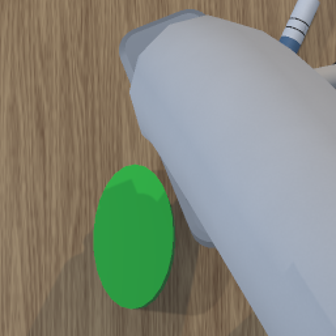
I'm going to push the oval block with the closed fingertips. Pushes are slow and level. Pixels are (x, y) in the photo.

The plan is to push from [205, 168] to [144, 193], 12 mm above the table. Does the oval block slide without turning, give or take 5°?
No.
